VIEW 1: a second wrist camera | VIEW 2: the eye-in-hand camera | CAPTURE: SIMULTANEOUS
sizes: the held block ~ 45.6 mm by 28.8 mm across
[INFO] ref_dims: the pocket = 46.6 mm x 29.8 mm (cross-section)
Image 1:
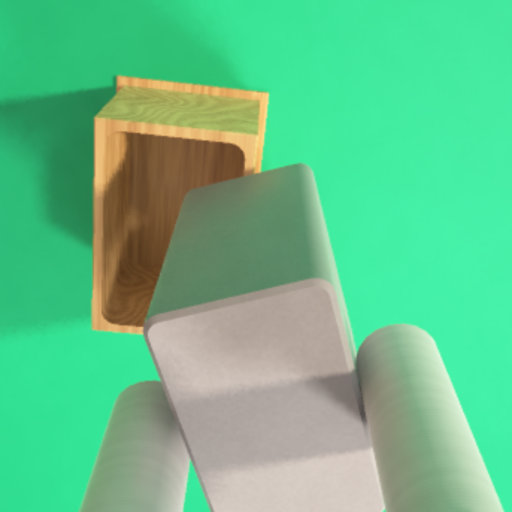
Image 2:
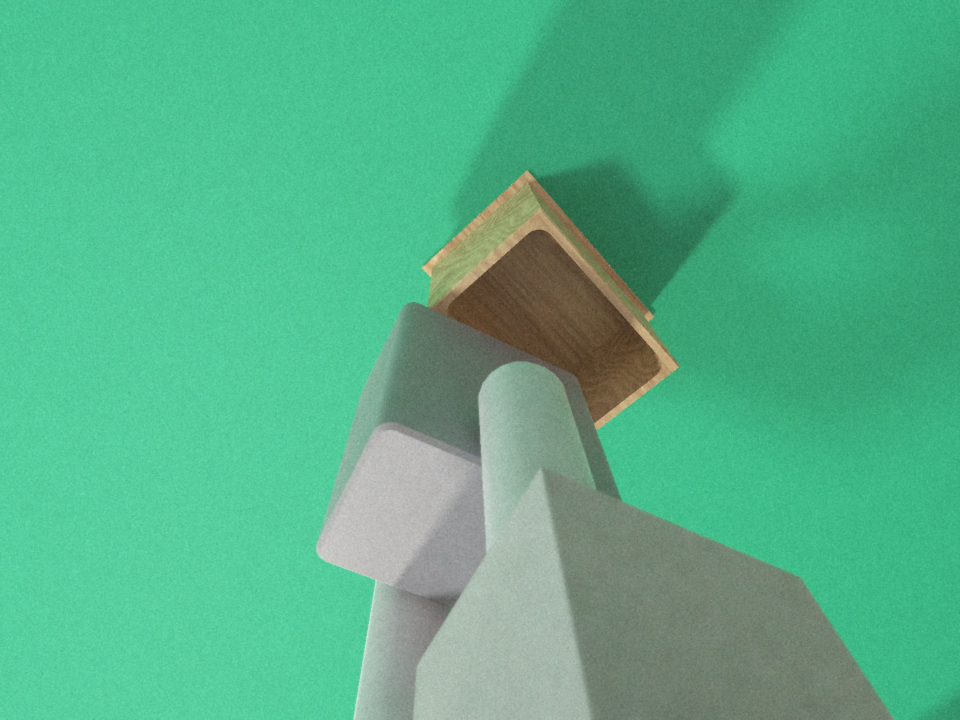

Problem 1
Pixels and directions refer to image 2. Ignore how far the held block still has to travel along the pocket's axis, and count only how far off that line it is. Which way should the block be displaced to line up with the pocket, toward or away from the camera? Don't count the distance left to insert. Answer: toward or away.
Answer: toward
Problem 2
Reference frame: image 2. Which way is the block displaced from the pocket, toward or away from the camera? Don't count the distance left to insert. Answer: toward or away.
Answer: away
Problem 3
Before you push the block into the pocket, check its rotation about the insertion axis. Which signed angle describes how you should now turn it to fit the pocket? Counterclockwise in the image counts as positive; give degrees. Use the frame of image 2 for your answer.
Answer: -21°
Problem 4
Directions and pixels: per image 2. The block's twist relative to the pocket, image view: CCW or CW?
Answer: CCW
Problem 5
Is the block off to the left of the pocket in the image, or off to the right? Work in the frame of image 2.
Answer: It's off to the left.
